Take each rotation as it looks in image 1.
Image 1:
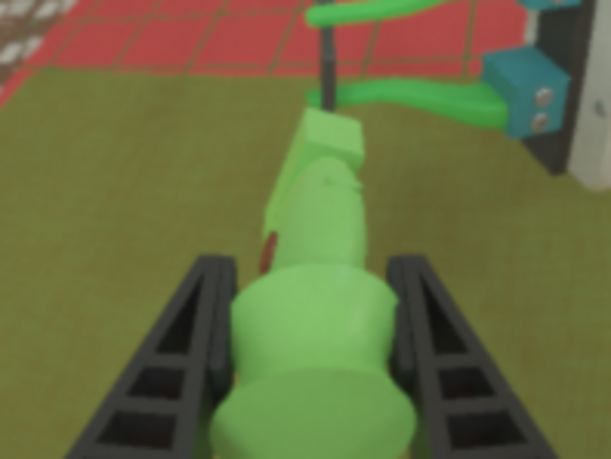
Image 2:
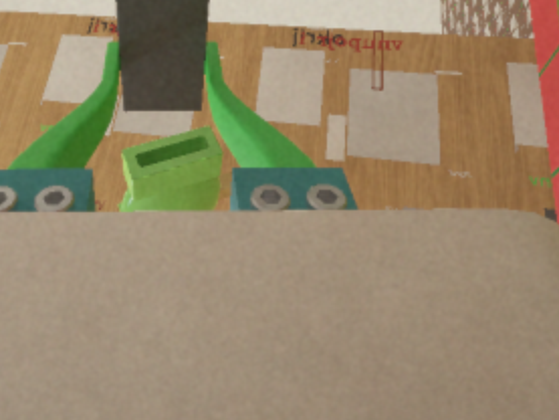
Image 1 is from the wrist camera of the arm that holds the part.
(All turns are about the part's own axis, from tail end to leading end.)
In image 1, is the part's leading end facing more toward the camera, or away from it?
Away
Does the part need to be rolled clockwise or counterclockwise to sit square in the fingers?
Counterclockwise
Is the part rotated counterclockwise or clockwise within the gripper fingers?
Clockwise
